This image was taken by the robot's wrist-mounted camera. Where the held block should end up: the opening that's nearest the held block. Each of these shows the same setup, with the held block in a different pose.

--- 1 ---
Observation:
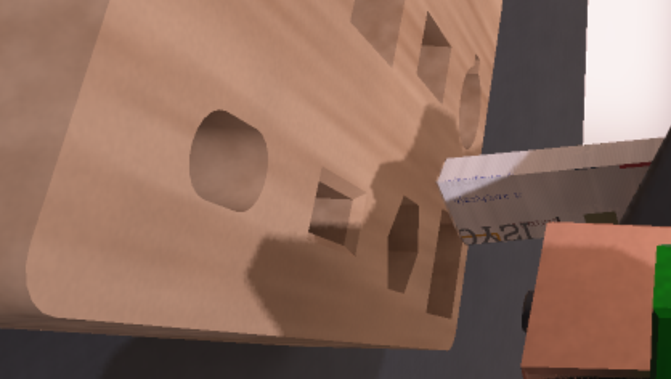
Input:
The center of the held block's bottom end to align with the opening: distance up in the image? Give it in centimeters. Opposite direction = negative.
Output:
-0.24

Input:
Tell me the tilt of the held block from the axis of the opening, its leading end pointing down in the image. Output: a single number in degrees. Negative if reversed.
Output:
+8
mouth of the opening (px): x=339, y=214
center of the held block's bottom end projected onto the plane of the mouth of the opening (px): x=349, y=198

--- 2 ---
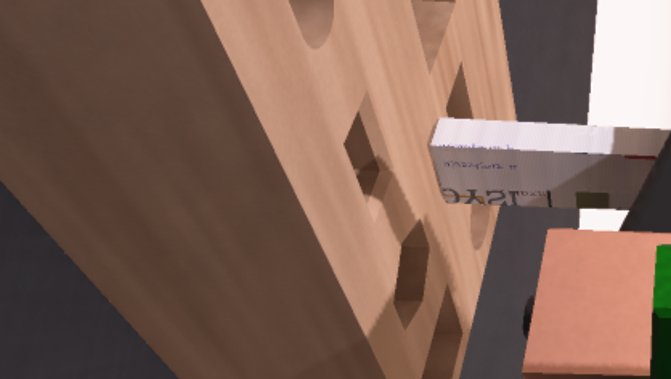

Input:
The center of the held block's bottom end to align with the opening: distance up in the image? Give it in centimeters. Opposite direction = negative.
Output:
0.00

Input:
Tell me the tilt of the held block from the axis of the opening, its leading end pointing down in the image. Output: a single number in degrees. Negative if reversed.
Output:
0
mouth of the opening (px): x=370, y=157
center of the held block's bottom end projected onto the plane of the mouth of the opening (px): x=370, y=157

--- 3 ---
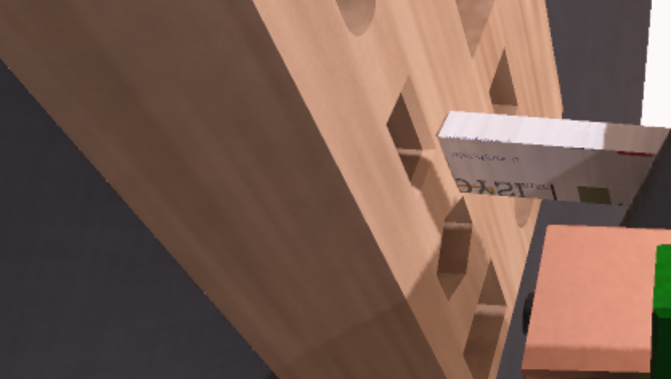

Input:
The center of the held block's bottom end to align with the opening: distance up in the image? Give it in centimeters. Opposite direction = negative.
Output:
+0.19

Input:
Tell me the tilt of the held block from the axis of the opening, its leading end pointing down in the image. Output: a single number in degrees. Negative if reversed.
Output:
-1
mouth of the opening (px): x=413, y=137
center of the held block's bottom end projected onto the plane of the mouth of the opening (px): x=411, y=149

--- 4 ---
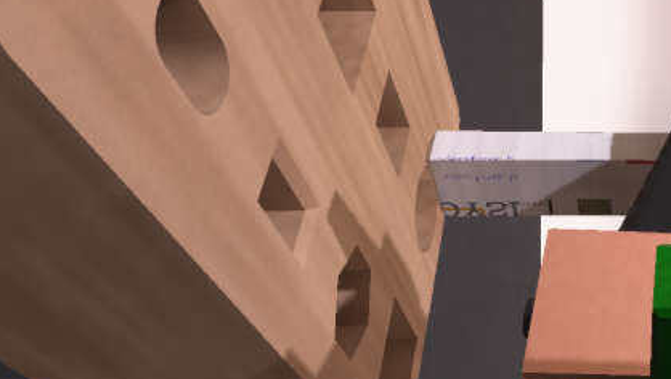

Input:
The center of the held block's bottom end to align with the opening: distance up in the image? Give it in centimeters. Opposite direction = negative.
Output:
-0.38

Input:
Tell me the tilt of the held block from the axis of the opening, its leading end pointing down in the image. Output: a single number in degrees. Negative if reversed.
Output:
-1
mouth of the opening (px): x=291, y=204
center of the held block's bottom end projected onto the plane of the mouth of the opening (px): x=300, y=177

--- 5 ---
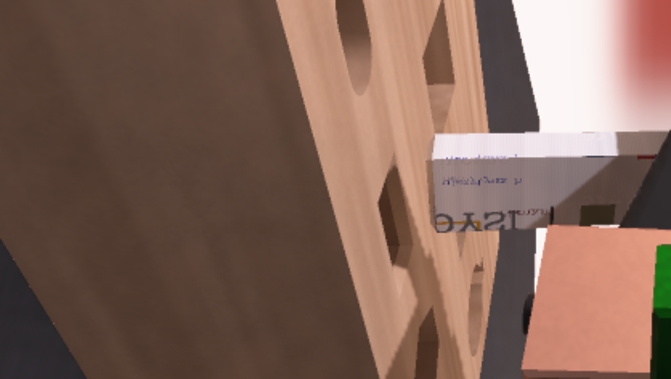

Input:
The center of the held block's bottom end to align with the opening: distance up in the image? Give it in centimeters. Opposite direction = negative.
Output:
-0.57

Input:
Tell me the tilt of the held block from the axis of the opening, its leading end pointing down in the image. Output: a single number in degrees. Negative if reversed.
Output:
0
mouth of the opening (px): x=396, y=225
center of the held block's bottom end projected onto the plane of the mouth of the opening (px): x=391, y=185

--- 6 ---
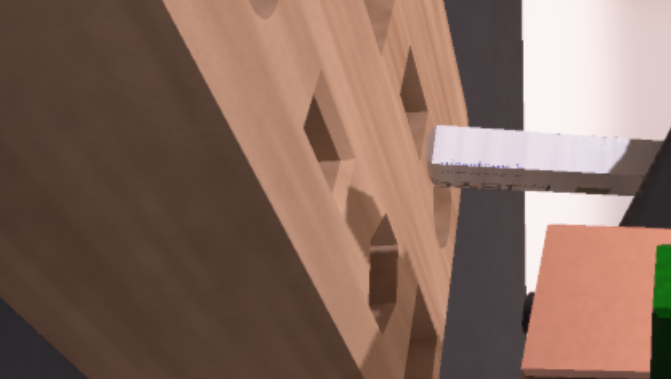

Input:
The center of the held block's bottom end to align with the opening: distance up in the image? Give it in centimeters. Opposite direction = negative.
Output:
+0.23

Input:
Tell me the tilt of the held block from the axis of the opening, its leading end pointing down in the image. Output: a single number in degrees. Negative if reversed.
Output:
-7
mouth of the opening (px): x=331, y=144
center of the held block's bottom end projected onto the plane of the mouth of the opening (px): x=334, y=161

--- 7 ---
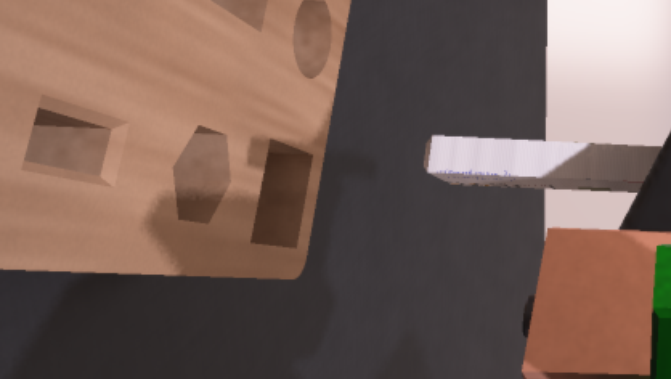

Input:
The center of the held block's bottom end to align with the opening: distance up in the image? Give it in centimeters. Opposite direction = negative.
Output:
+0.01

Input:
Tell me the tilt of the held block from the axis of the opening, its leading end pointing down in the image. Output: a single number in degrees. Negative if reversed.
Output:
0
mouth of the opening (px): x=80, y=144
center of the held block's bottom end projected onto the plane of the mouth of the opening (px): x=78, y=144

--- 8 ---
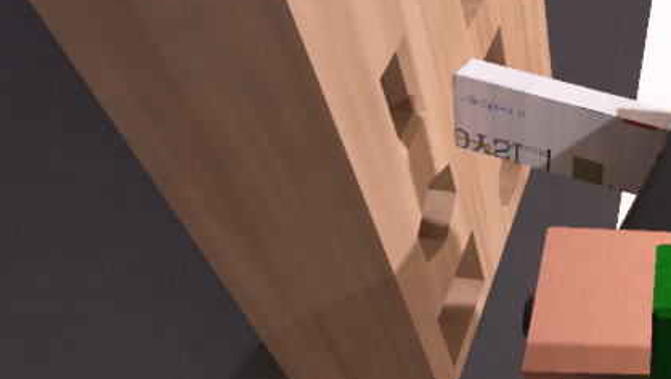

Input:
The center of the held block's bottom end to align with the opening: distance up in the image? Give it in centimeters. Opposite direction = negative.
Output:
-0.05

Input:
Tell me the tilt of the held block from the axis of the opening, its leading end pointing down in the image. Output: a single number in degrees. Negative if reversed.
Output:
-7
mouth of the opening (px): x=404, y=97
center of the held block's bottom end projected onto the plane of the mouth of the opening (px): x=398, y=93
